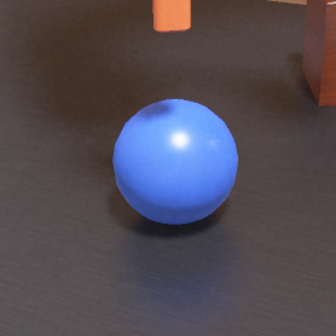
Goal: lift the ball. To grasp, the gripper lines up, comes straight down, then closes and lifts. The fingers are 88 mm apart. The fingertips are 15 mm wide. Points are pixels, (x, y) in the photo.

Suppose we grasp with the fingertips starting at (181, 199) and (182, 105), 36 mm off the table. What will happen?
It's held firmly, and lifts cleanly.
